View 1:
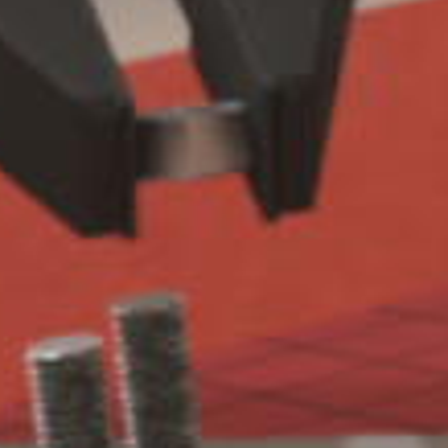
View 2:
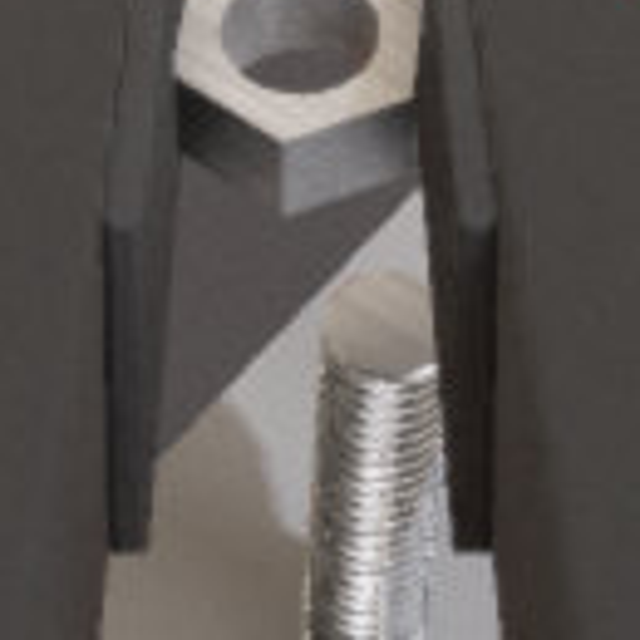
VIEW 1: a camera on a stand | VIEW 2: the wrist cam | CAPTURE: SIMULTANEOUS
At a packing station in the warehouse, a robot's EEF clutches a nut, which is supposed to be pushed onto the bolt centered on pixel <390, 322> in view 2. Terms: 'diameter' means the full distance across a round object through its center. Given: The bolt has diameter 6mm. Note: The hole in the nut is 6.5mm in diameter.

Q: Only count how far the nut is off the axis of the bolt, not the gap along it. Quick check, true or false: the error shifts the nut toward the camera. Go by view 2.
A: False
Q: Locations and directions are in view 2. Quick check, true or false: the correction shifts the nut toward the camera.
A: True
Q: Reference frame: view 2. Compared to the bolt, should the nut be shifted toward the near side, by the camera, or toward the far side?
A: Toward the near side, 2 mm.
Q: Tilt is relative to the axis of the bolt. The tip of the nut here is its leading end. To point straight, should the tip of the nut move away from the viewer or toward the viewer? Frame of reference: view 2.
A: toward
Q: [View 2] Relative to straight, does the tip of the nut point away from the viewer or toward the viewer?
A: away
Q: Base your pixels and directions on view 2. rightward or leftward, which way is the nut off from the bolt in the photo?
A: leftward
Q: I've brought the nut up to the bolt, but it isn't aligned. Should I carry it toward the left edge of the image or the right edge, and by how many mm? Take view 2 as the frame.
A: The right edge, 5 mm
